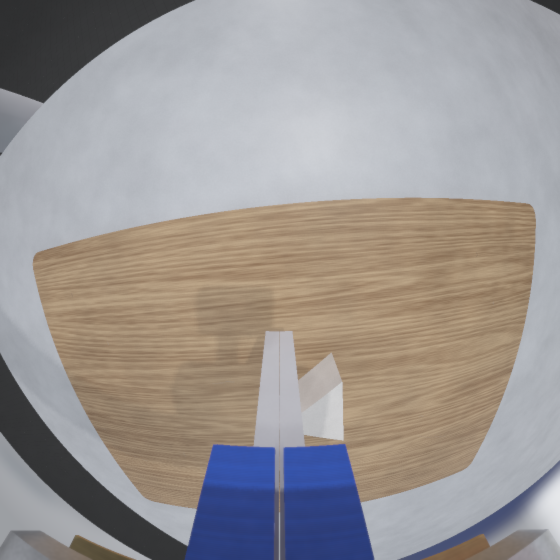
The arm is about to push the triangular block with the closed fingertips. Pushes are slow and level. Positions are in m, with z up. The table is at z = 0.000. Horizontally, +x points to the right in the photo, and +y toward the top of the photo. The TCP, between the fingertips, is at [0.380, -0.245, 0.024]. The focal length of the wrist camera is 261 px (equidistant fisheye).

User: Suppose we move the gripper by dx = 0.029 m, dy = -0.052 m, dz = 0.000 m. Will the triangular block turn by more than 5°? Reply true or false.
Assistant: true
